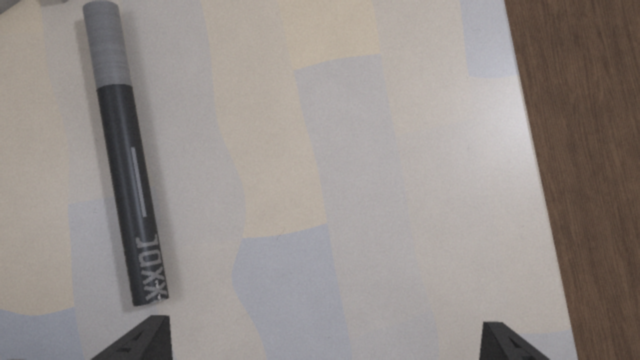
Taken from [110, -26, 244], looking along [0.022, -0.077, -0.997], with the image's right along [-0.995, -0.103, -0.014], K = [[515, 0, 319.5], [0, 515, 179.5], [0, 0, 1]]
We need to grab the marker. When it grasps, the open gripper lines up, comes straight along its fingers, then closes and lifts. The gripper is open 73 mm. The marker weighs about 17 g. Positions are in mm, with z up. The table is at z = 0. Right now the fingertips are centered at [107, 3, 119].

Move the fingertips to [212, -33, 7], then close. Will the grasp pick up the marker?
Yes.

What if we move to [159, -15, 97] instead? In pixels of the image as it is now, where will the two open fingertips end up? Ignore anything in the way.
[21, 240] and [277, 244]

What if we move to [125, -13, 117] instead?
[109, 265] and [407, 270]

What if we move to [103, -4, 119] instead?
[191, 313] and [499, 319]
